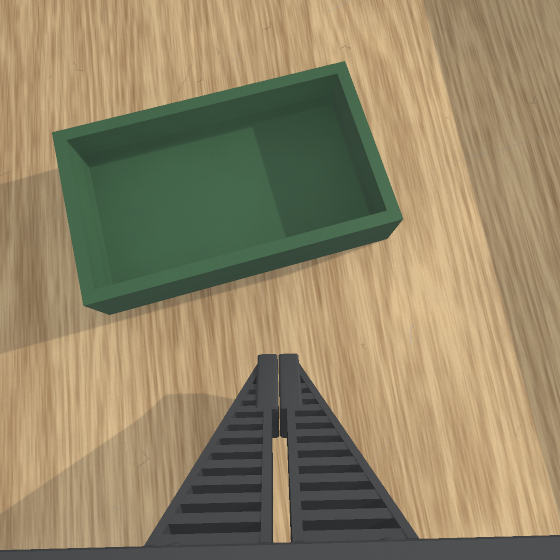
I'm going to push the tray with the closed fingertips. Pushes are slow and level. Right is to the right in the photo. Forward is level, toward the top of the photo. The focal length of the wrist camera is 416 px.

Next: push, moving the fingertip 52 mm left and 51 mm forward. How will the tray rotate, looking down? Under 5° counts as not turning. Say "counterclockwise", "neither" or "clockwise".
clockwise

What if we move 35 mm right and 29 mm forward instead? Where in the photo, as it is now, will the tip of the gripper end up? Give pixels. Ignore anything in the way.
(389, 275)

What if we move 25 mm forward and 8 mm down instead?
(278, 292)

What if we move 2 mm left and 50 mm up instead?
(268, 364)

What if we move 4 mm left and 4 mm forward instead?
(264, 354)
